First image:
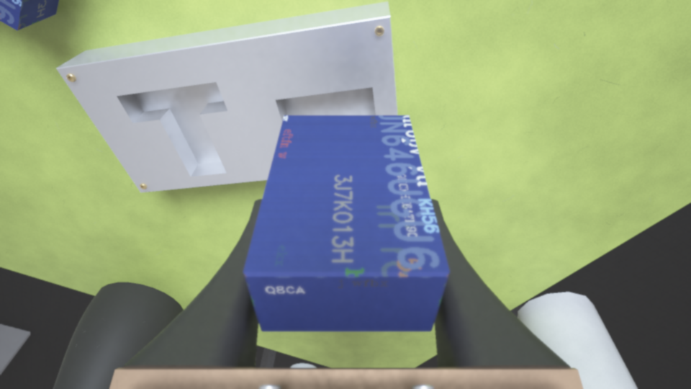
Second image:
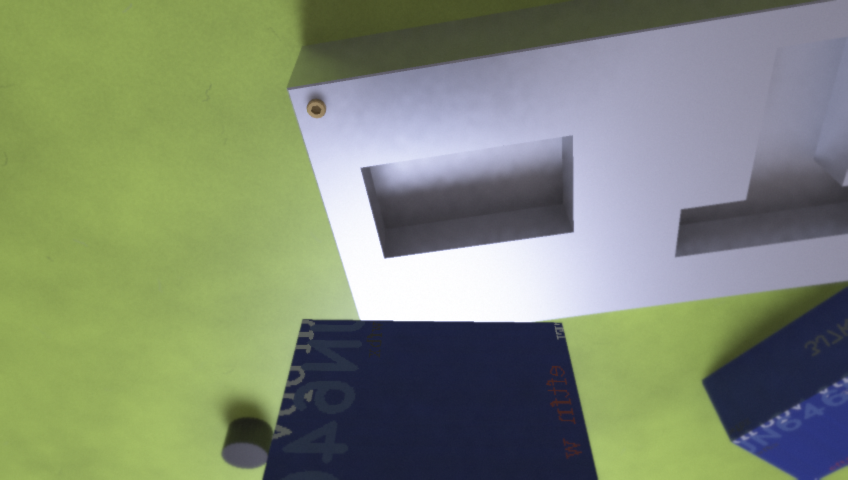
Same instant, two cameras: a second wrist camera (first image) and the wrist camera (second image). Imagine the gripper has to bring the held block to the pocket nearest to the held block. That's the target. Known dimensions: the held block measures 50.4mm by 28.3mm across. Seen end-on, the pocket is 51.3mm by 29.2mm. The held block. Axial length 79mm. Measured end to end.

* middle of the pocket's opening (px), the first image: [328, 118]
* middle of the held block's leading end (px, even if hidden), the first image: [346, 143]
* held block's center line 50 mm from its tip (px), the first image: [346, 228]
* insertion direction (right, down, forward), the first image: [0.04, -0.65, 0.76]
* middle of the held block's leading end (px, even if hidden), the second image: [431, 366]
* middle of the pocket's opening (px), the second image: [471, 201]
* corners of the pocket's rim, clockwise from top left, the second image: [360, 167], [573, 135], [573, 232], [383, 259]
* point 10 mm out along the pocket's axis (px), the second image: [475, 224]
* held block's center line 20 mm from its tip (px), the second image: [430, 450]
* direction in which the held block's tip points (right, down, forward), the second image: [0.02, -0.60, 0.80]
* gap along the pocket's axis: 43.3 mm
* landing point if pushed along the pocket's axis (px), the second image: [425, 239]
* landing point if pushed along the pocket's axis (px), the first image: [350, 98]
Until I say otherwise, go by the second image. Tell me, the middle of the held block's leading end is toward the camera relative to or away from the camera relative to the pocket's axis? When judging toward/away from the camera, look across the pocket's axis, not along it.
away
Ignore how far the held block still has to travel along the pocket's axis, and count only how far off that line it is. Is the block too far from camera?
Yes
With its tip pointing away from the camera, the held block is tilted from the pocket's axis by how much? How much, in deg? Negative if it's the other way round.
1
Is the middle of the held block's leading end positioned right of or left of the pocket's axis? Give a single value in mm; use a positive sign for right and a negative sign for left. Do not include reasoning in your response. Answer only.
-13.0
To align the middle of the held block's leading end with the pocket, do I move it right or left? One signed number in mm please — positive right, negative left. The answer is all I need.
13.0
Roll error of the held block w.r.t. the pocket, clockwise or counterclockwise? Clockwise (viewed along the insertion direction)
clockwise
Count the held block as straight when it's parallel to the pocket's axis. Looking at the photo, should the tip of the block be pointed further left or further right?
It should be pointed further left.
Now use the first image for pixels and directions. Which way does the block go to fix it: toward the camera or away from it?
Away from the camera, 13.4 mm.
